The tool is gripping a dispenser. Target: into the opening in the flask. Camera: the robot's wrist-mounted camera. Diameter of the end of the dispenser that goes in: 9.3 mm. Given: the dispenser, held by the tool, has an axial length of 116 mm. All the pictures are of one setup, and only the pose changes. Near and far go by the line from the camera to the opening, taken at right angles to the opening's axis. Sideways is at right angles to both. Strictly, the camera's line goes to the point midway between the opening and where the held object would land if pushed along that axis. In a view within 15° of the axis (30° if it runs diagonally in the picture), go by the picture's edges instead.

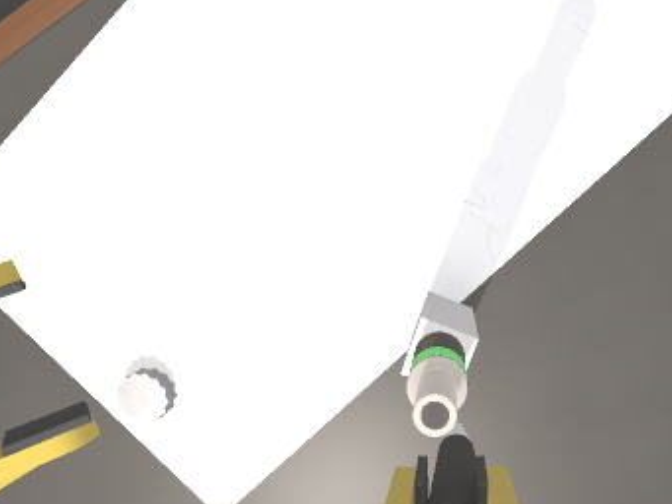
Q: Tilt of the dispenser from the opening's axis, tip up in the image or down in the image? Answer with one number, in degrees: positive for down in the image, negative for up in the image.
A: 5
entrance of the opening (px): [434, 415]

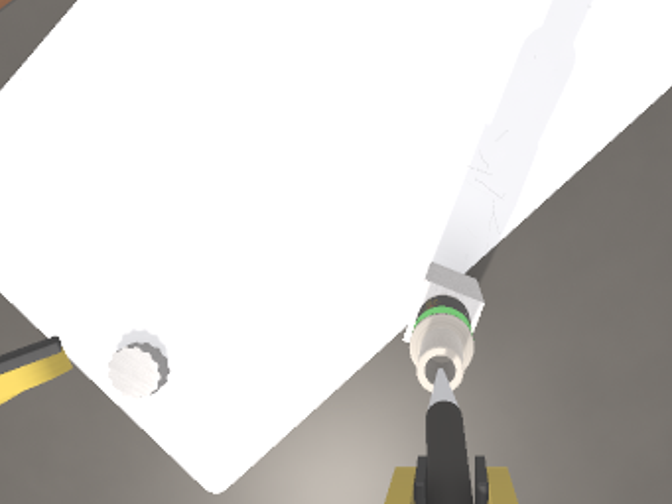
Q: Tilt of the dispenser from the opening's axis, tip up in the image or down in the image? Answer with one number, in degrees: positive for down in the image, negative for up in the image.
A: -7
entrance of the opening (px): [440, 370]

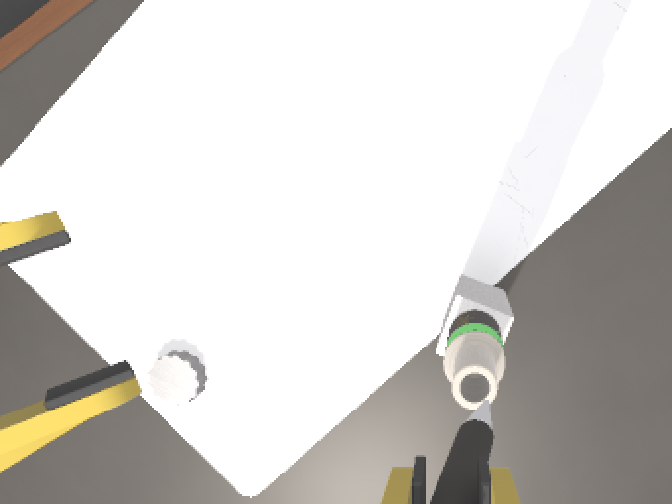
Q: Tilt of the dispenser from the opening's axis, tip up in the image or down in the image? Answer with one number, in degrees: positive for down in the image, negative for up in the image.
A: 0
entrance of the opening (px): [474, 387]

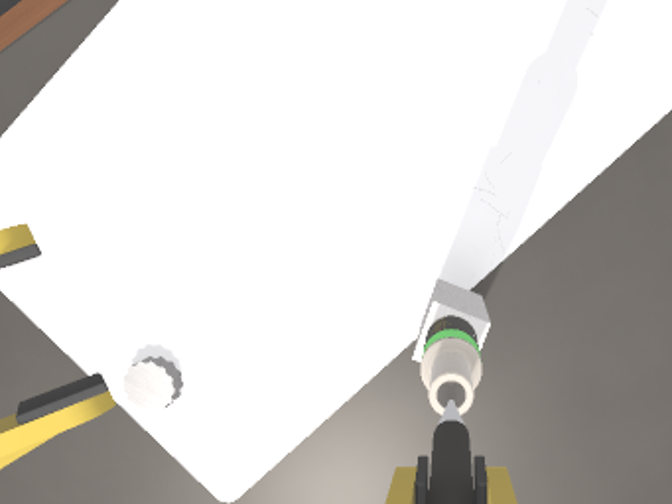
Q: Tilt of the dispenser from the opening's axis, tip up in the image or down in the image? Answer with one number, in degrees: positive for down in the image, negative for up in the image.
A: 0
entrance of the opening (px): [451, 395]

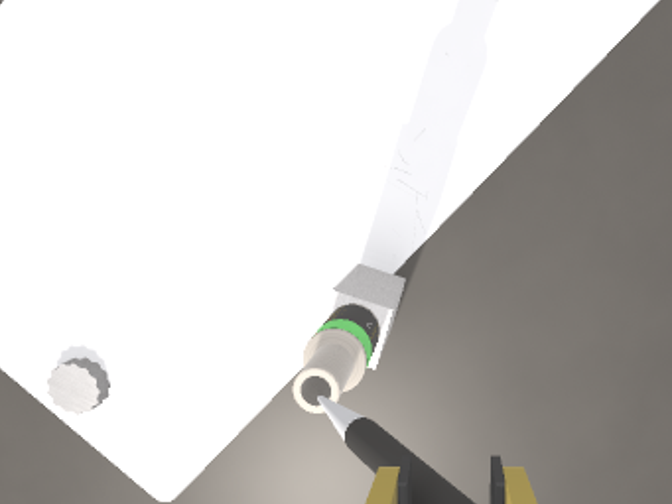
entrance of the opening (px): [315, 391]
